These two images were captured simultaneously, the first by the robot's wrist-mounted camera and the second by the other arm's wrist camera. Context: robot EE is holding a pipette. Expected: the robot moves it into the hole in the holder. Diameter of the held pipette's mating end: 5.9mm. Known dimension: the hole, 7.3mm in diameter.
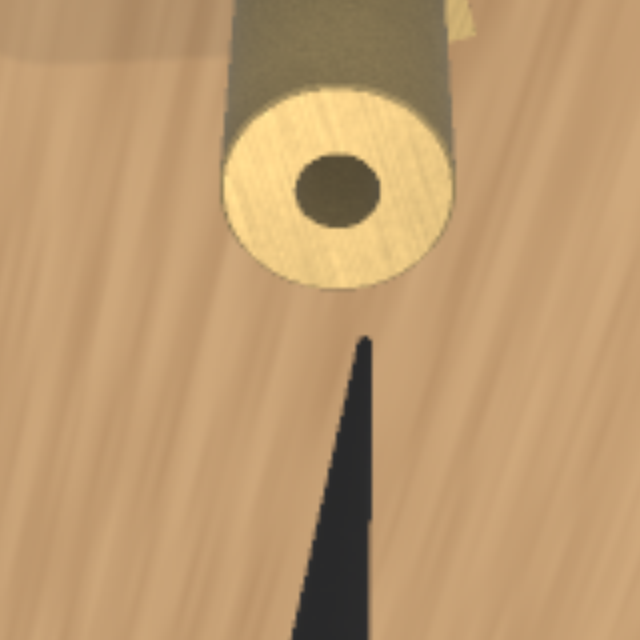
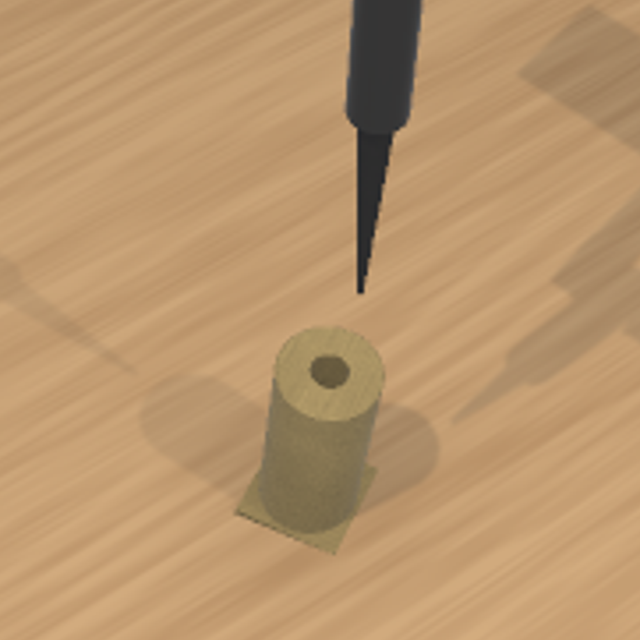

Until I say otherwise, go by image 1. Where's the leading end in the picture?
(365,343)
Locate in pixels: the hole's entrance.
(337,191)
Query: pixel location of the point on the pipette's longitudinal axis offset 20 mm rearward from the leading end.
(347,492)
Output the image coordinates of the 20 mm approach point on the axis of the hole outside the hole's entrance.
(336,315)
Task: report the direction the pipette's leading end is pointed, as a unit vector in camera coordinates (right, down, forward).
[0.06, -0.53, 0.84]
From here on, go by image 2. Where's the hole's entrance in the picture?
(329,371)
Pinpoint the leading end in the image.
(360,291)
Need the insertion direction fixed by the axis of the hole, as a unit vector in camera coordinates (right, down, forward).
[-0.02, 0.57, 0.82]
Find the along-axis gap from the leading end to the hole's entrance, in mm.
26.2
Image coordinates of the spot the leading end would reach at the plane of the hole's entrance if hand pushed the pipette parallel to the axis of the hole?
(344,374)
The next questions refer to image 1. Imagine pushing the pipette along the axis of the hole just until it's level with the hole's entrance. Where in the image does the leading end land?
(364,177)
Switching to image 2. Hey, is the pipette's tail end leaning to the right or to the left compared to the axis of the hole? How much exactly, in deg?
3° left
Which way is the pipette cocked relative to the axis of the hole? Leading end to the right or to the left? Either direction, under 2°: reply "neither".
Right
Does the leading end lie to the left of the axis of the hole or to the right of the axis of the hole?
Right
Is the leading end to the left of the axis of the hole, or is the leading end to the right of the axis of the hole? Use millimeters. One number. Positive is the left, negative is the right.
-2.6
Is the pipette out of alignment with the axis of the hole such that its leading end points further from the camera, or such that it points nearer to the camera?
Nearer
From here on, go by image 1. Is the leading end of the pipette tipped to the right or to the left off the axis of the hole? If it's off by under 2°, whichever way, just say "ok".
Right
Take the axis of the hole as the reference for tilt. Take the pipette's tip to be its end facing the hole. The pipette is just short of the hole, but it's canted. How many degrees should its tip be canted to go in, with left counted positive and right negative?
+4°
